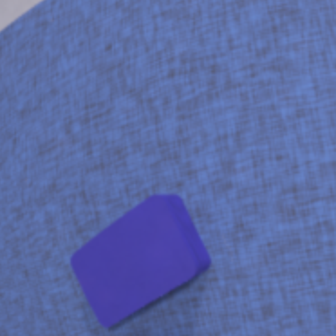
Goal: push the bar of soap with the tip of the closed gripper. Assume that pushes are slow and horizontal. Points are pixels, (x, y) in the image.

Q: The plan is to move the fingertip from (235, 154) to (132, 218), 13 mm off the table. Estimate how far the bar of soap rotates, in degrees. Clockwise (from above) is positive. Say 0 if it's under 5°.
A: -27
